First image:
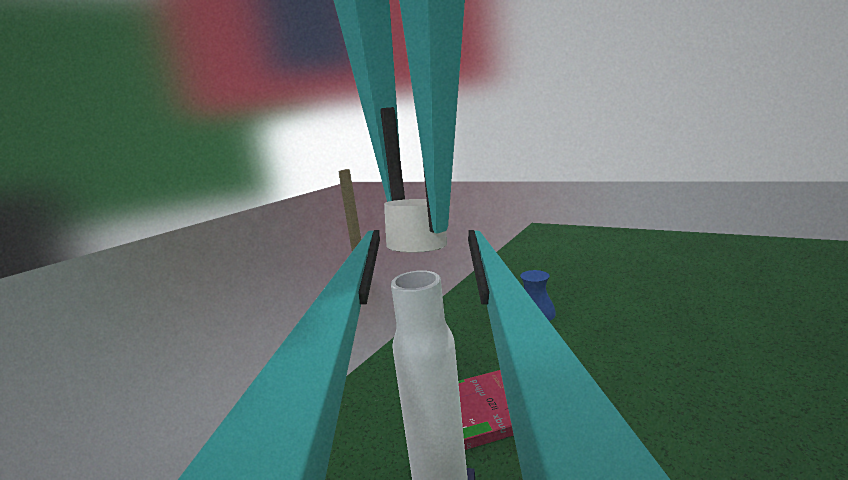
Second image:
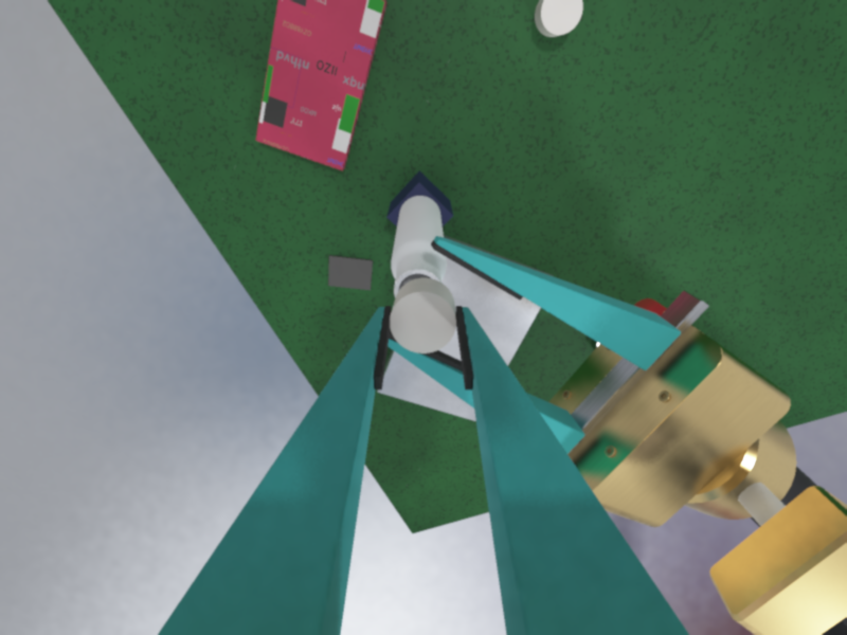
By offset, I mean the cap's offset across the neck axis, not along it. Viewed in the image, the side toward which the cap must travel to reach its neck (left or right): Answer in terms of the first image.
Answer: Left
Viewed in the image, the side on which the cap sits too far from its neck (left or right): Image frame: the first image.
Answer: Right
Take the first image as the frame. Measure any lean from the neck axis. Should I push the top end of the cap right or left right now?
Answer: Left
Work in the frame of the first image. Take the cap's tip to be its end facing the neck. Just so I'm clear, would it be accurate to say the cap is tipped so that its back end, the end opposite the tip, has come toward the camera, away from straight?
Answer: No
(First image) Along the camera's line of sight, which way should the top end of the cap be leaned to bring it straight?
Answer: Toward the camera
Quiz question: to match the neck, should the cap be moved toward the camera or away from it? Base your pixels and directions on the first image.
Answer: Away from it
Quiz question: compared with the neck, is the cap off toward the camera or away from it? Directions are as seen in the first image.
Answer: Toward it
